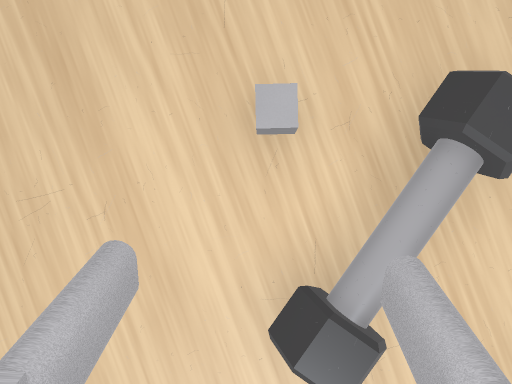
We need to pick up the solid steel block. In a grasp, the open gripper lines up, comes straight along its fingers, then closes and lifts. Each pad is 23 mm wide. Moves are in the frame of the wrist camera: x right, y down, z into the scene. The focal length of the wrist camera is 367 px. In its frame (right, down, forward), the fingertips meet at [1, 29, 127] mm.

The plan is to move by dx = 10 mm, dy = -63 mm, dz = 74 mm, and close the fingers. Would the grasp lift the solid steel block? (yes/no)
yes

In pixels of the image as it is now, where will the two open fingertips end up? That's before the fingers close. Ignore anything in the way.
[199, 126] and [353, 133]

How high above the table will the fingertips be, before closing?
12 mm

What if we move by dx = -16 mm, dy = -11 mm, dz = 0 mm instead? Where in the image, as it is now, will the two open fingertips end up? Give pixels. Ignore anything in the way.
[92, 237] and [335, 250]

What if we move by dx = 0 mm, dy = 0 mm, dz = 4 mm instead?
[142, 266] and [377, 279]

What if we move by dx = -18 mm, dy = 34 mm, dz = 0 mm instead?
[88, 367] and [330, 381]

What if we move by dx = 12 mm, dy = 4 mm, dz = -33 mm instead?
[142, 312] and [472, 331]

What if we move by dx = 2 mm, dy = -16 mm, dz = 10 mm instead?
[153, 221] and [379, 232]

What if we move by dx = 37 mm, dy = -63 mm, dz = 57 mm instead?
[248, 121] and [416, 128]
